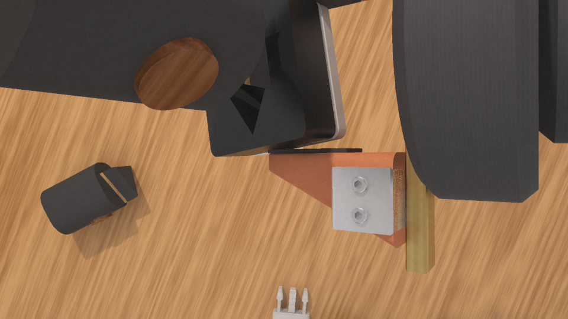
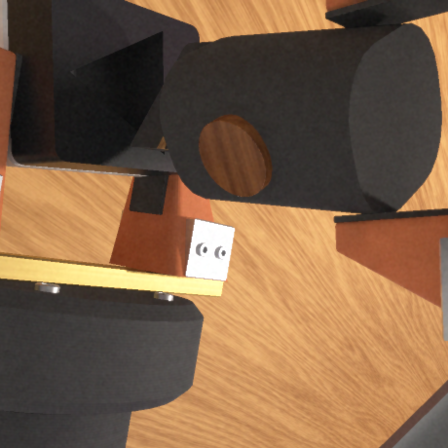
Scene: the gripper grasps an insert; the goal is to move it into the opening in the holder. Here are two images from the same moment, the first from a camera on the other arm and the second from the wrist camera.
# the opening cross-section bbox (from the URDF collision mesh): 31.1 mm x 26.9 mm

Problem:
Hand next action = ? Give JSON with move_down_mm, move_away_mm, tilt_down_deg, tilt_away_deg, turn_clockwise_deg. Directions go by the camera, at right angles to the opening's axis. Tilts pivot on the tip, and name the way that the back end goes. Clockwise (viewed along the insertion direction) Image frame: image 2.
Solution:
{"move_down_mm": -8.4, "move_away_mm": -4.6, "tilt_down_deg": -5, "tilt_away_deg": 1, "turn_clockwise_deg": 29}
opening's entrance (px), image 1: (245, 77)
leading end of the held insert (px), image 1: (240, 43)
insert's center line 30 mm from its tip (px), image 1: (151, 12)
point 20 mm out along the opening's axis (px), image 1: (192, 67)
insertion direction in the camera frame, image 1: [0.62, -0.03, 0.78]
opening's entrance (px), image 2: (135, 86)
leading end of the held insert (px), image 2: (179, 117)
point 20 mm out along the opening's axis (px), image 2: (196, 77)
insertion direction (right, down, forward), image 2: [-0.86, -0.03, 0.51]
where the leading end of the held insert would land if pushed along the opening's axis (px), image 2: (156, 119)
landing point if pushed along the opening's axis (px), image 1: (259, 49)

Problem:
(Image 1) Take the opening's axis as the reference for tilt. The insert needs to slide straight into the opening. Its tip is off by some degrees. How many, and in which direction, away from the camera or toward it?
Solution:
5 degrees, away from the camera.

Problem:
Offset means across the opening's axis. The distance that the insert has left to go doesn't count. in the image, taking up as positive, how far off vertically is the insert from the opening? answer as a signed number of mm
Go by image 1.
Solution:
+9 mm

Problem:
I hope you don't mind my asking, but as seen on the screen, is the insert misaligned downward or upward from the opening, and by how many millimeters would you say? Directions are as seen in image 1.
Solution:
Upward, 9 mm

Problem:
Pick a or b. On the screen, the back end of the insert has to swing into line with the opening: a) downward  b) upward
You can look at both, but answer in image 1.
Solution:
a

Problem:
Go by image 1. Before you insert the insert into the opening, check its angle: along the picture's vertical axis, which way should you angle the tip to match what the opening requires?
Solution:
Up
